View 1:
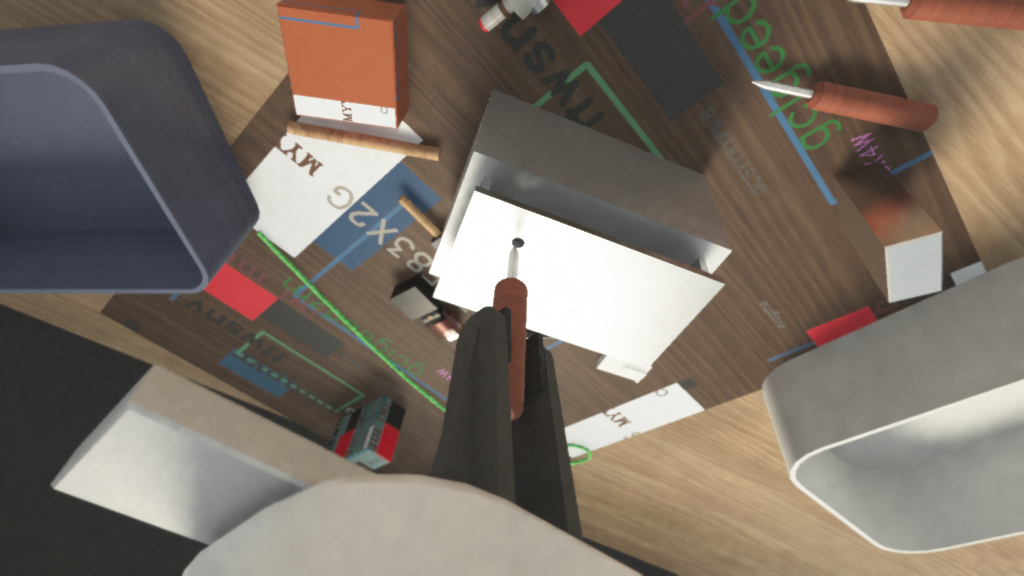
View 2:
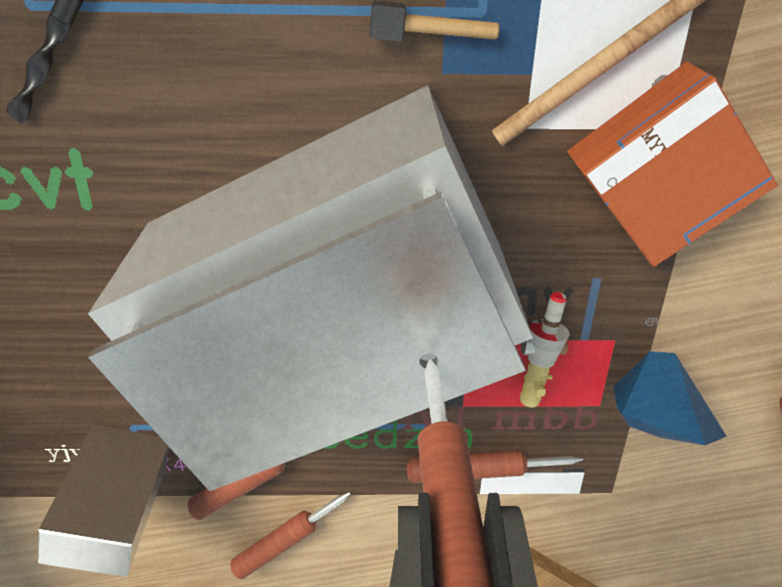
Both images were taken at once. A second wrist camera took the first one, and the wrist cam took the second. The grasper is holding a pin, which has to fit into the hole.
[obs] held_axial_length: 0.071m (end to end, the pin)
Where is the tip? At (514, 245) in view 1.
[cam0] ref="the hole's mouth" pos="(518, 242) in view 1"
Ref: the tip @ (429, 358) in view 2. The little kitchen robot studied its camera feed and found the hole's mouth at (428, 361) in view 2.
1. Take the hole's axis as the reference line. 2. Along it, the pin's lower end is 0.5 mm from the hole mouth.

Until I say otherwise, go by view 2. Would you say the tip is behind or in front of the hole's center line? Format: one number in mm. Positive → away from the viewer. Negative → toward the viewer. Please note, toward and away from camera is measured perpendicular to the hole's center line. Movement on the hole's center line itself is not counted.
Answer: -1.3
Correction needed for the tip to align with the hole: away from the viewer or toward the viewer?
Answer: Away
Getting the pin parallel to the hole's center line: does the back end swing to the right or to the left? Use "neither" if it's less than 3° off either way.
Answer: neither
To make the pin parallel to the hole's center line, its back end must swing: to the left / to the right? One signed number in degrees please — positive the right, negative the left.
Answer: -1
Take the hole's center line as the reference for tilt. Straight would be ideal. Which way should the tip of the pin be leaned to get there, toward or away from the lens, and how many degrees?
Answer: Away from the lens, 5°
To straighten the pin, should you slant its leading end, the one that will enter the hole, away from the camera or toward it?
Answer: away
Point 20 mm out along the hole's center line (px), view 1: (512, 281)
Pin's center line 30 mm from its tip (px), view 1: (510, 301)
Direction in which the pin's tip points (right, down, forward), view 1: [0.06, -0.60, 0.80]
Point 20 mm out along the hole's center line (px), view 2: (435, 417)
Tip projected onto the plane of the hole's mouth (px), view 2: (429, 356)
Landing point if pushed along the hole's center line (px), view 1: (514, 244)
